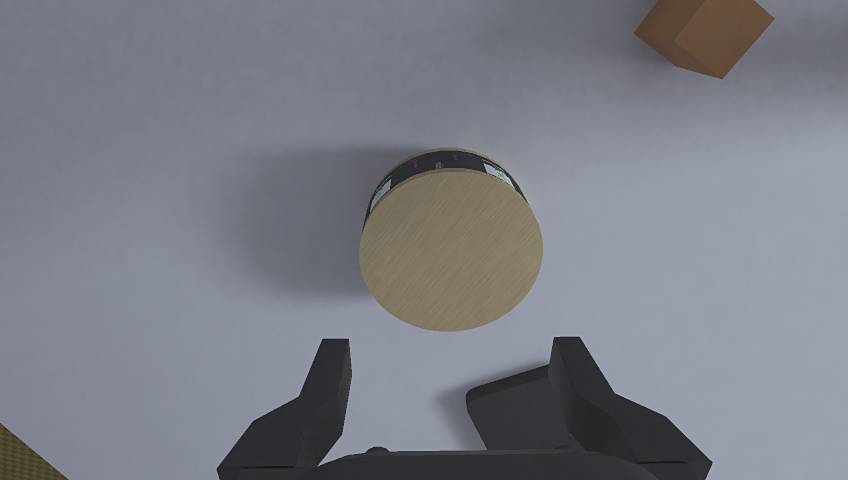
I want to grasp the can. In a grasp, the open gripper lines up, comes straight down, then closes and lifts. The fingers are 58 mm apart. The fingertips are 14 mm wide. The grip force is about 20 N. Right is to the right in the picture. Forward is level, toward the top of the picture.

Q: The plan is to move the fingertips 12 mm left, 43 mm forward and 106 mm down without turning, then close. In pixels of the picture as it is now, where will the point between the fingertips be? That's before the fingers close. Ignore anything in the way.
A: (409, 119)

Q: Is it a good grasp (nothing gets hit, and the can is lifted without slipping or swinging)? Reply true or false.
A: false

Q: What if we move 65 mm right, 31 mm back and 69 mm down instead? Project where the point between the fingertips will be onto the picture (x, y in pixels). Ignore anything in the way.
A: (581, 302)

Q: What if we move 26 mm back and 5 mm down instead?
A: (447, 407)

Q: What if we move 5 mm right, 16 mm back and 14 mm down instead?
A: (462, 363)

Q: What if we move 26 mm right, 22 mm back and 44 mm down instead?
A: (508, 322)
